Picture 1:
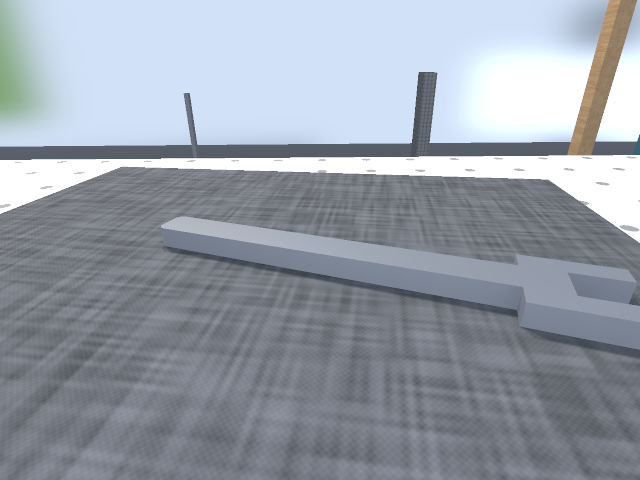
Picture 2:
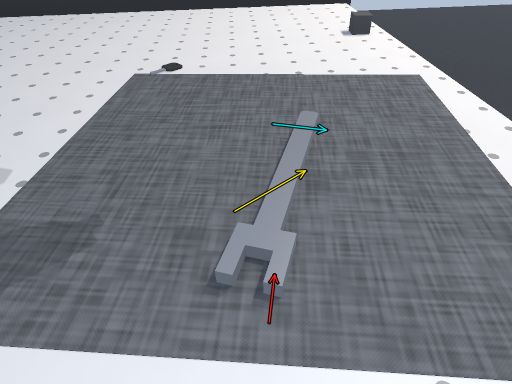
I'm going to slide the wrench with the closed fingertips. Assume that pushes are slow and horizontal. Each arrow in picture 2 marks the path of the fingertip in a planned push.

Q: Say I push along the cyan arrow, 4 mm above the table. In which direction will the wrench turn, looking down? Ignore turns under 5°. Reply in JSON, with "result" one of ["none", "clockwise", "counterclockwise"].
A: {"result": "clockwise"}
